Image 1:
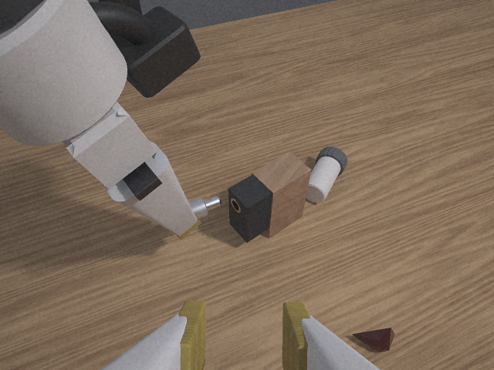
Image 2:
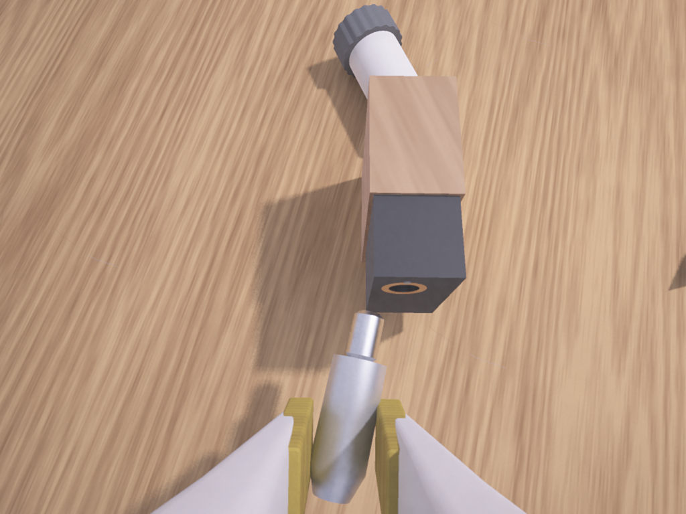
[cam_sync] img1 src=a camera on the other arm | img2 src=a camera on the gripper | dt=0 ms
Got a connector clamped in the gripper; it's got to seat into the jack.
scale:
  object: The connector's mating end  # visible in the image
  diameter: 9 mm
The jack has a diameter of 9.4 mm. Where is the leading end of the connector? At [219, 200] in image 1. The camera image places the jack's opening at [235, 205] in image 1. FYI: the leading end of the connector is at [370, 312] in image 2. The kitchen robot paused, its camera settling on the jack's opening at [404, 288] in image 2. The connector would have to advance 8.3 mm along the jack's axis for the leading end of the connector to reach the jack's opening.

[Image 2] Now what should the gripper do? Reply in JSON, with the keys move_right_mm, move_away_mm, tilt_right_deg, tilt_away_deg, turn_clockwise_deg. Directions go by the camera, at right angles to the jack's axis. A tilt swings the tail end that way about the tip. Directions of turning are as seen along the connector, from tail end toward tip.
{"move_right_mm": 10.2, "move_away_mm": 3.6, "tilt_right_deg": 12, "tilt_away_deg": -1, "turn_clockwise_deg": 0}
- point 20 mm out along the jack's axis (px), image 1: [215, 217]
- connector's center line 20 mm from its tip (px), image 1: [197, 209]
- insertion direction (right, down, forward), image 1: [0.79, -0.45, 0.41]
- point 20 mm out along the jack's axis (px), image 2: [405, 355]
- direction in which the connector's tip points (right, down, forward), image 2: [0.22, -0.93, 0.28]
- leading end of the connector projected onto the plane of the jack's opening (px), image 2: [370, 285]
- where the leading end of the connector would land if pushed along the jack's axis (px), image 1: [228, 195]
